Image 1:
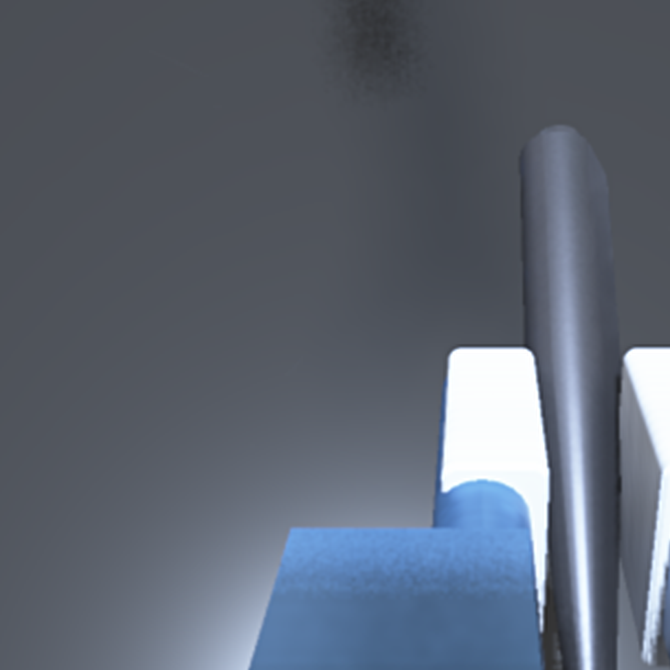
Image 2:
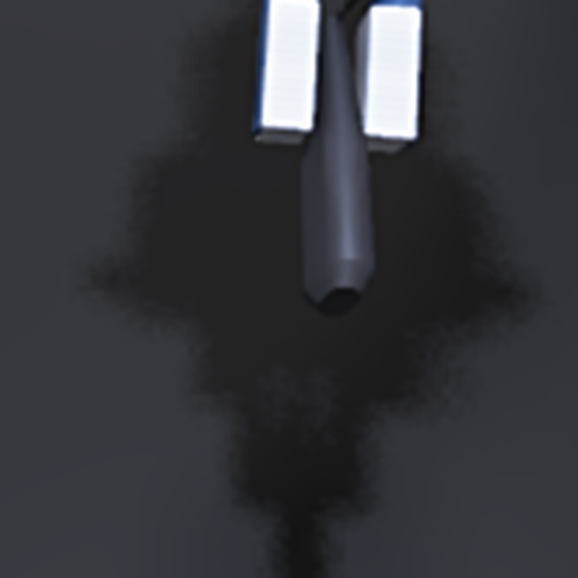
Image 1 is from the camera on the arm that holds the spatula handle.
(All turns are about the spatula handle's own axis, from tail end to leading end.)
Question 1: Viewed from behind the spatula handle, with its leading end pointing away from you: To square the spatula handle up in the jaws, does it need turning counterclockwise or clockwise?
Clockwise

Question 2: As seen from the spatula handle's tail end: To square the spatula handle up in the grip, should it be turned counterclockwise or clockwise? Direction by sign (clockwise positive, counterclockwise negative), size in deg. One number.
25.0

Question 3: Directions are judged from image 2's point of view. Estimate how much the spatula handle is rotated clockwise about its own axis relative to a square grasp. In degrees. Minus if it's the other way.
25.0
